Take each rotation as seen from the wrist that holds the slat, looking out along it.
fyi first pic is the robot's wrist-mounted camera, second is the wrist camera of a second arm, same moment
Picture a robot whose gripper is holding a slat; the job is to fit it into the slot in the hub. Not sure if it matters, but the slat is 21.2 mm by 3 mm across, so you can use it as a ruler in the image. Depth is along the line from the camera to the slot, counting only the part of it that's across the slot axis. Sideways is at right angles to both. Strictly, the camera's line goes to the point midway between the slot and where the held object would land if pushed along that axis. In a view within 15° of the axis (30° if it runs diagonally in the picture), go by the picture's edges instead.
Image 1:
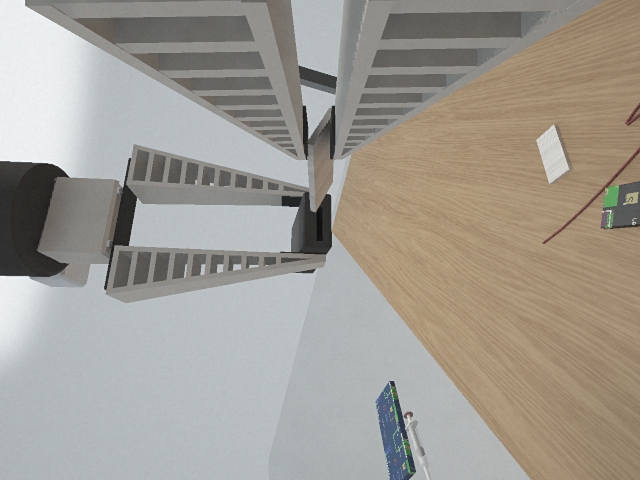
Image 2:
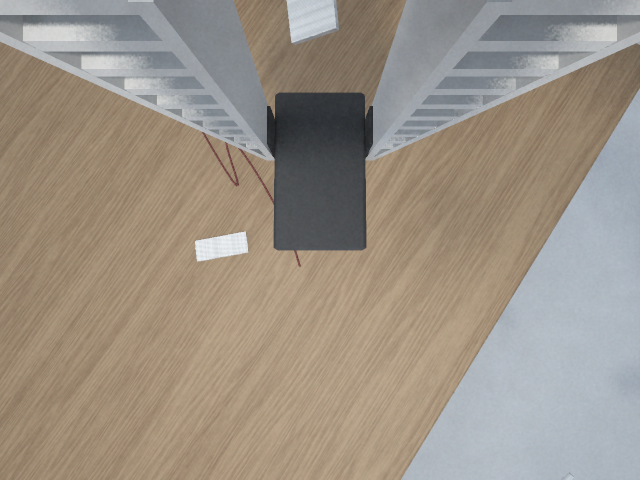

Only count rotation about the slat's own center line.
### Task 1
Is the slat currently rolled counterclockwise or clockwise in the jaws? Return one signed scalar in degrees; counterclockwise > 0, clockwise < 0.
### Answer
-27

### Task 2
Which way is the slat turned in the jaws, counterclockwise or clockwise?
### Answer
Clockwise
